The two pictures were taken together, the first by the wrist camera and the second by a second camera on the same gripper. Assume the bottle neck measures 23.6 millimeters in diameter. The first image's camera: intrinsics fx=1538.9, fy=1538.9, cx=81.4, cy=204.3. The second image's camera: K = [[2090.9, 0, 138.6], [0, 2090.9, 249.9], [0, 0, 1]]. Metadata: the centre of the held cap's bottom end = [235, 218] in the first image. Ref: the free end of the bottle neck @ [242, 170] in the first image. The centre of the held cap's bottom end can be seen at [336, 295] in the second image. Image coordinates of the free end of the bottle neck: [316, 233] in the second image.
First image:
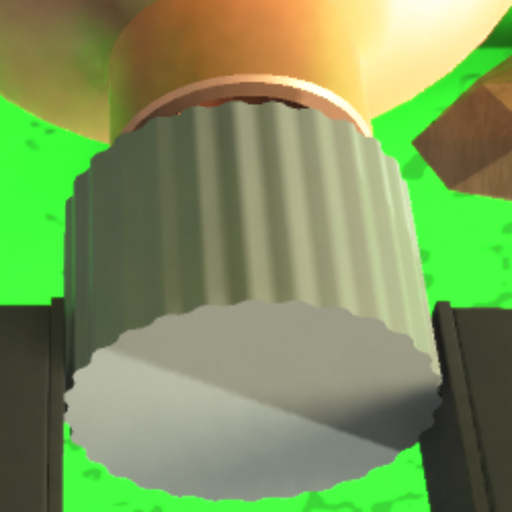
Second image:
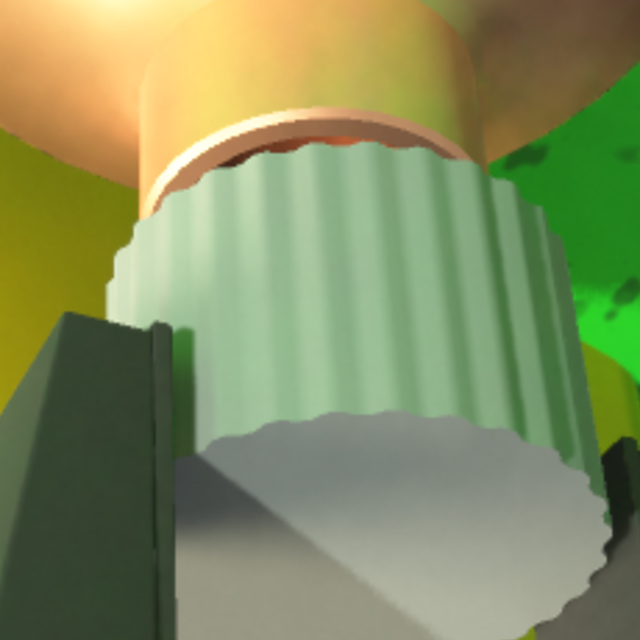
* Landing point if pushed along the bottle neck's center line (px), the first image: [231, 172]
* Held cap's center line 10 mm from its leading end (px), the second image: [346, 422]
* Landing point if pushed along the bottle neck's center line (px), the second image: [331, 233]
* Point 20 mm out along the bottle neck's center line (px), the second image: [335, 486]
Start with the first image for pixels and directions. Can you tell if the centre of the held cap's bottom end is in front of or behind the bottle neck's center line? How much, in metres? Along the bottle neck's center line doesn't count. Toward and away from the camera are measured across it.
0.0002 m behind
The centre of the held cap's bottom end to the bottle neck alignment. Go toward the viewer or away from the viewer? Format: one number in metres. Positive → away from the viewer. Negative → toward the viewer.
-0.0002
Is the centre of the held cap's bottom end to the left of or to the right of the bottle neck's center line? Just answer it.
Left
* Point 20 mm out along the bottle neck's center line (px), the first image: [258, 357]
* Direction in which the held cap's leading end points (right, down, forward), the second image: [0.00, -0.77, 0.63]
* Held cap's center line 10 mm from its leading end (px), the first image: [243, 312]
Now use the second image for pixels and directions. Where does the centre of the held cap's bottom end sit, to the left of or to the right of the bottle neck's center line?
Right
